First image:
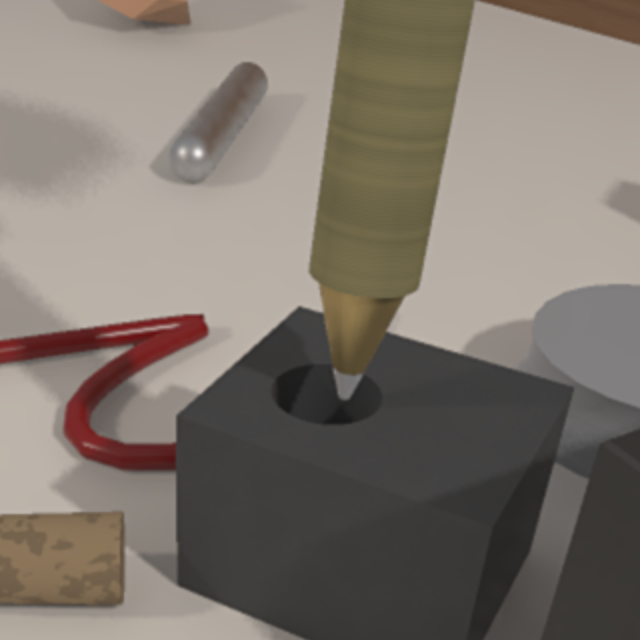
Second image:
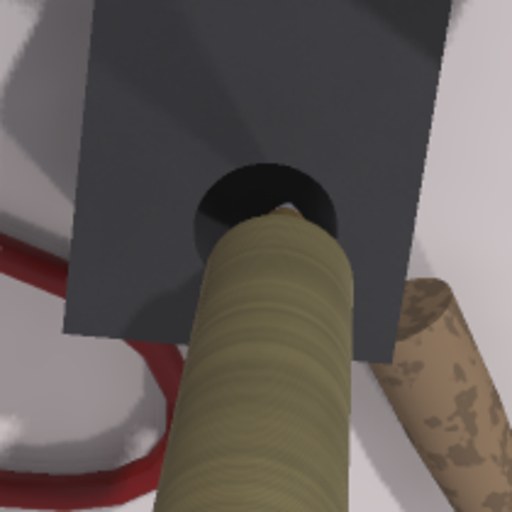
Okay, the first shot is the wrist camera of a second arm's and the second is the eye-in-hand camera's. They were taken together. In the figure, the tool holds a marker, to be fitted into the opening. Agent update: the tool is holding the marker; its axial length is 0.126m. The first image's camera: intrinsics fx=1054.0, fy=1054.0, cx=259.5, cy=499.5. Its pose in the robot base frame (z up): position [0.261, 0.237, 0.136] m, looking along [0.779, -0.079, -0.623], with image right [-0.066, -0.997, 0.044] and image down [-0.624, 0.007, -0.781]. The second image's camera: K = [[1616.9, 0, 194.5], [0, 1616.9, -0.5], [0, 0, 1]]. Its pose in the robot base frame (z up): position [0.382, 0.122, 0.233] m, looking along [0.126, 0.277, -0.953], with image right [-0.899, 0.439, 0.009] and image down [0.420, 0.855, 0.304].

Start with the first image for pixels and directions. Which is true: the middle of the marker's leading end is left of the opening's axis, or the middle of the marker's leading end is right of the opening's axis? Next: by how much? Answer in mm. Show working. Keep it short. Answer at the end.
Leading end at [344, 397], opening at [326, 393]
Gap along the axis ≈ 1.9 mm
Pushed straight in, it lands at [343, 406]
Its miss has a component of 17.6 px right
Scale that way ≈ 5.88 px/mm
Offset = 17.6 / 5.88 = 3.0 mm
Answer: Right, 3.0 mm

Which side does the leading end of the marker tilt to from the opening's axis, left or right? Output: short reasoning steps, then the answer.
Leading end at [344, 397]
50 mm back along its center line: [395, 84]
If it were straight, that would be at [378, 92]
The difference has a component of 17.0 px right
At about 7.16 px/mm, that's 17.0 / 7.16 = 2.4 mm
Its rear end leans asin(2.4 / 50) = 3° that way, so its leading end points left
Answer: Left

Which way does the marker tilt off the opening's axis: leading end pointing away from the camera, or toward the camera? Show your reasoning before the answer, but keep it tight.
If it were straight, the marker would be seen about 57° from end-on
It's seen about 63° from end-on
Its rear end leans 63 - 57 = 6° away from the camera, so its leading end points toward the camera
Answer: Toward

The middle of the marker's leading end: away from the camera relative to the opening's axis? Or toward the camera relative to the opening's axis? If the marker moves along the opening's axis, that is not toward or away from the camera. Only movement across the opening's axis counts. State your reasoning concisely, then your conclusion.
The first image: leading end at [344, 397], opening at [326, 393]
The second image: leading end at [287, 209], opening at [265, 229]
Let g be the gap along the axis, d the offset away from the first image's camera, and s the offset to the right in the first image
s ≈ 3.0 mm
In the first image it looks -0.3 mm out along the axis: 0.84 g + 0.54 d - 0.01 s = -0.3
In the second image it looks 3.1 mm across the axis (right is positive): -0.99 d - 0.16 s = 3.1
Solving: g = 2.0 mm, d = -3.6 mm
Answer: Toward
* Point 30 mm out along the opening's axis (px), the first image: [343, 228]
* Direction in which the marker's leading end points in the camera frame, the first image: [-0.10, 0.83, 0.54]
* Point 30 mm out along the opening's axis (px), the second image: [278, 344]
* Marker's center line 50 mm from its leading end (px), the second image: [263, 411]
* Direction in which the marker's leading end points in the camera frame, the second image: [0.10, -0.29, 0.95]
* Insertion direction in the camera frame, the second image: [-0.01, -0.30, 0.95]
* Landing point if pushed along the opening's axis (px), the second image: [286, 203]

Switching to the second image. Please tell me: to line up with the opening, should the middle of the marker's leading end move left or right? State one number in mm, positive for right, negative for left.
-3.2

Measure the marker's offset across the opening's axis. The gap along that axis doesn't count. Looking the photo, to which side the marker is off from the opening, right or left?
Right

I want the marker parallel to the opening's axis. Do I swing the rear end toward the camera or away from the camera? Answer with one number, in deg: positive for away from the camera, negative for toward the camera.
2

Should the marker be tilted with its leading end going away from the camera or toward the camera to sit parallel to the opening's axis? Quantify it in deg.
Toward, 2°

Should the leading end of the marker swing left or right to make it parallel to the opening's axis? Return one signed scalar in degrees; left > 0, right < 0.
6

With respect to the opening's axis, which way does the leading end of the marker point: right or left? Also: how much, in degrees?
Right, 6°
